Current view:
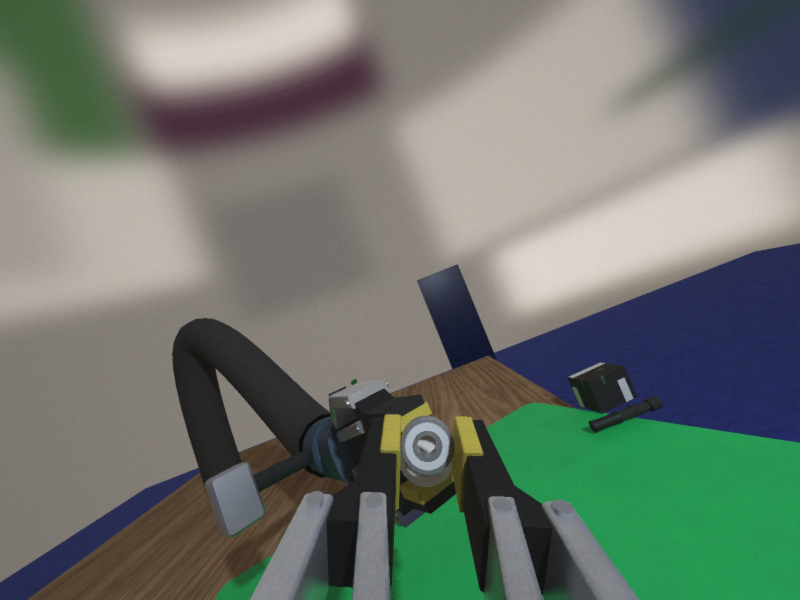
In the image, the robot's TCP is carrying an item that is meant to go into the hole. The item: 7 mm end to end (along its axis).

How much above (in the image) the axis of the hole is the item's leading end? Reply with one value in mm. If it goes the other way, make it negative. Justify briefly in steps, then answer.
Leading end at (426, 442), hole at (426, 456)
Gap along the axis ≈ 13.7 mm
Pushed straight in, it lands at (424, 435)
Its miss has a component of 21.0 px up in the image
Scale that way ≈ 2.44 px/mm
Offset = 21.0 / 2.44 = 8.6 mm
So: 8.6
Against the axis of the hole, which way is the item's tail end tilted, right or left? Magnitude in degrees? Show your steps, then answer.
Leading end at (426, 442)
10 mm back along its center line: (428, 448)
If it were straight, that would be at (428, 448)
The difference has a component of 0.0 px left
At about 2.72 px/mm, that's 0.0 / 2.72 = 0.0 mm
Its tail end leans asin(0.0 / 10) = 0° that way
So: 0°
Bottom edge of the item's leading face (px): (426, 469)
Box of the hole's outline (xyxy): [402, 431, 450, 481]
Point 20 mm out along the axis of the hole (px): (429, 470)
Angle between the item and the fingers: 23°
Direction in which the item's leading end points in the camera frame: [0.01, 0.19, 0.98]
